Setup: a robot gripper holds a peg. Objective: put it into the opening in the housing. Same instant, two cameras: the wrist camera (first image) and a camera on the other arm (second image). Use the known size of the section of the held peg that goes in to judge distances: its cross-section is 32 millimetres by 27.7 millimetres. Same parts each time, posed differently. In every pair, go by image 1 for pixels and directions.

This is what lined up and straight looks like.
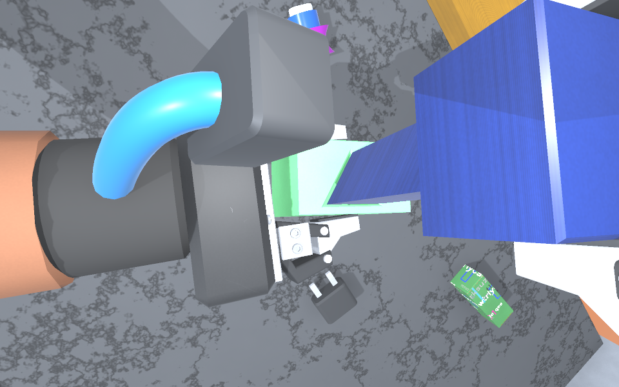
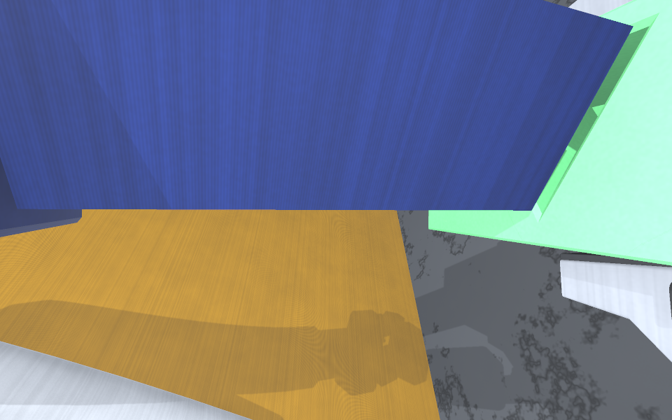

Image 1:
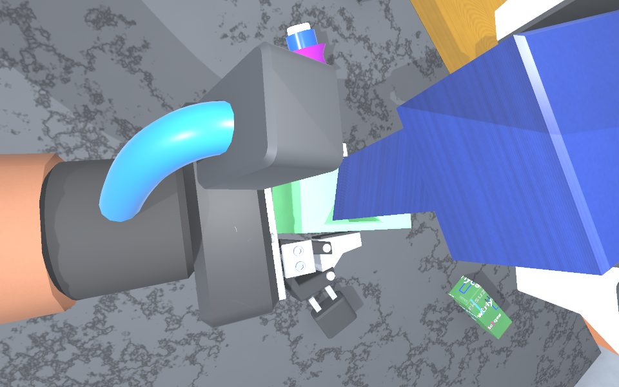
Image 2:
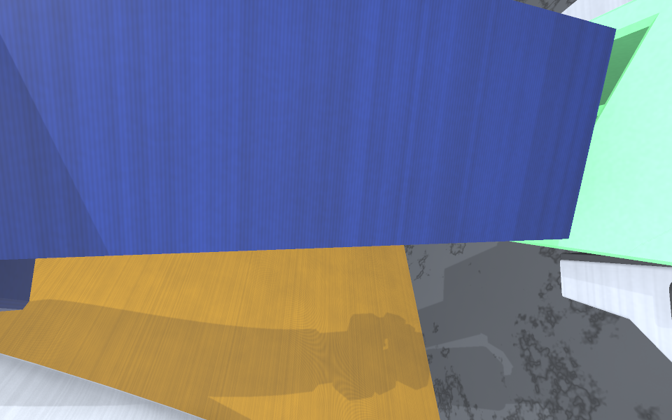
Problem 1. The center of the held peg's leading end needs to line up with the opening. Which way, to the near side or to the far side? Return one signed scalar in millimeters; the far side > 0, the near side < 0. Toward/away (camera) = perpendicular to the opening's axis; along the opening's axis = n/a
+2.3

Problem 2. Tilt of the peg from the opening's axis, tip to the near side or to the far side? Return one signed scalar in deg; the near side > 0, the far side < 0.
0

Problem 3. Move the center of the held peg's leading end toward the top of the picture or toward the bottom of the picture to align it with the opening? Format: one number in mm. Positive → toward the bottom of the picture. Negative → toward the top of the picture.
+5.9

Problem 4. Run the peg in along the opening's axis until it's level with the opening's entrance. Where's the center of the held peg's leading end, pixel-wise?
(347, 194)

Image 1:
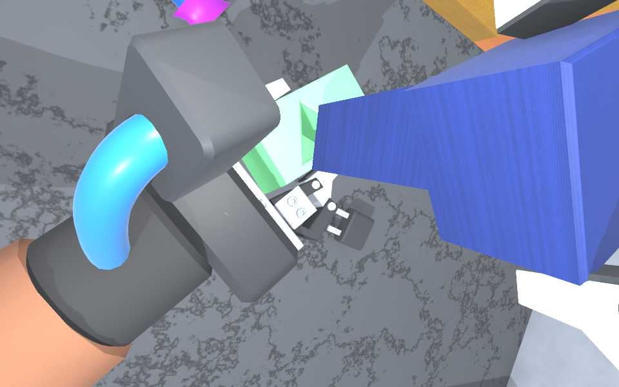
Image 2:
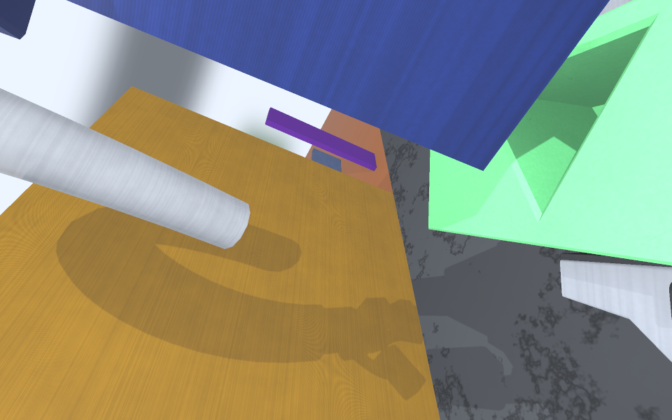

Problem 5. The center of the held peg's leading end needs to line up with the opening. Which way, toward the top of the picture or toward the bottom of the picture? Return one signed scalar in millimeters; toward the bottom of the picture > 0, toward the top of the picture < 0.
-5.6

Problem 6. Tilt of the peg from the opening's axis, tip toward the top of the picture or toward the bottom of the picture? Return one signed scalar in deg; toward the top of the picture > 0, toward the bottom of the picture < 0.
+13

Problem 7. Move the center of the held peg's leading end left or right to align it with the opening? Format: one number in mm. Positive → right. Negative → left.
-3.3

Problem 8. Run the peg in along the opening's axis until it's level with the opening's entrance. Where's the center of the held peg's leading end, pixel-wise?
(325, 143)

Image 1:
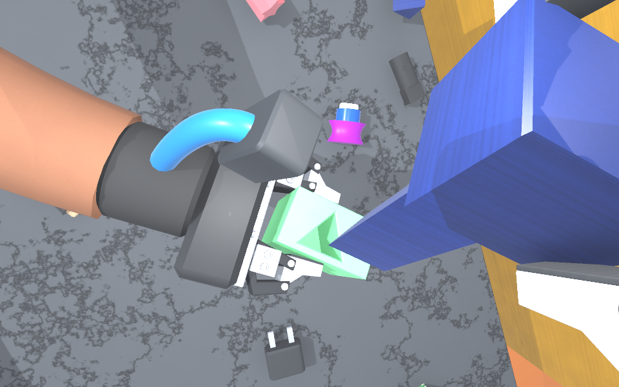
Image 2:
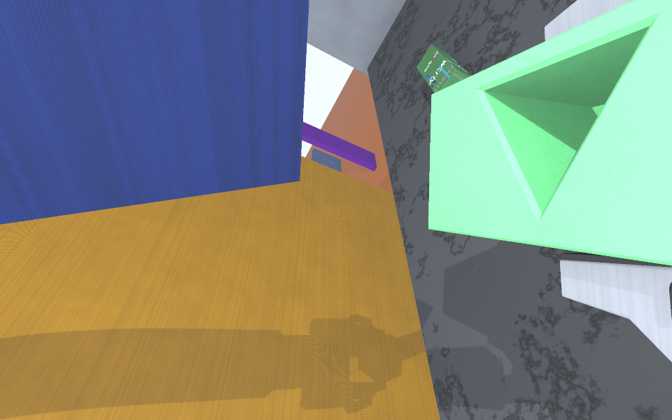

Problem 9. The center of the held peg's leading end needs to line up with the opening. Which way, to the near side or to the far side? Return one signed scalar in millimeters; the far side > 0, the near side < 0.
+0.7

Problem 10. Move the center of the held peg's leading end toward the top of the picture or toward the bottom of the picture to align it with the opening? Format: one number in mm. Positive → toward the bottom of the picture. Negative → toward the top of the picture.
-4.3

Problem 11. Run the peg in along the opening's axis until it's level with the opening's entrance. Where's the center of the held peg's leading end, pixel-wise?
(325, 245)
